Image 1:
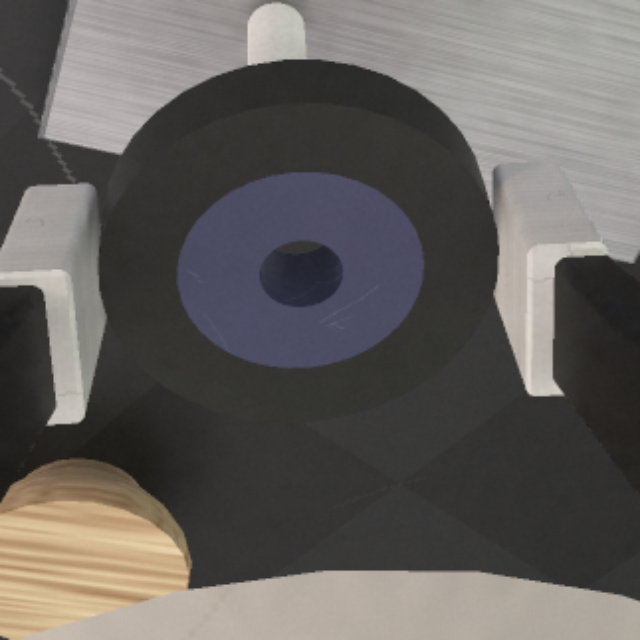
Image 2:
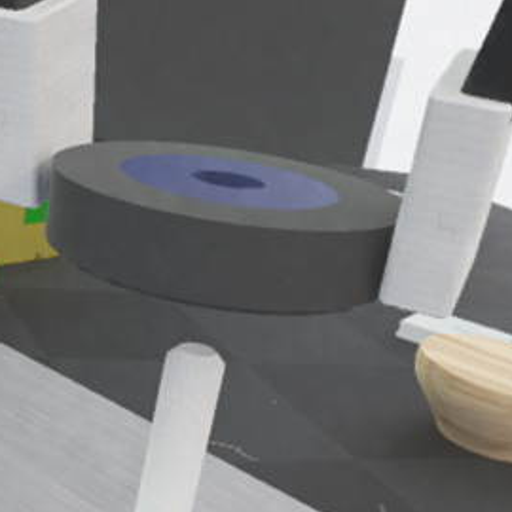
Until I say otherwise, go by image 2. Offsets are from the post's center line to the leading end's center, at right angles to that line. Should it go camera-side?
Yes.

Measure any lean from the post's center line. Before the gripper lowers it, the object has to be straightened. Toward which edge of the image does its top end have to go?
Right

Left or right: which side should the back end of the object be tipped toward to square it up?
Right

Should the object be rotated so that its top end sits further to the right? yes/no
yes

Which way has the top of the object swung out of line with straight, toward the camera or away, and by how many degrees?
Toward the camera, 2°

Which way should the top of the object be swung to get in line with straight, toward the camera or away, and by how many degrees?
Away from the camera, 2°
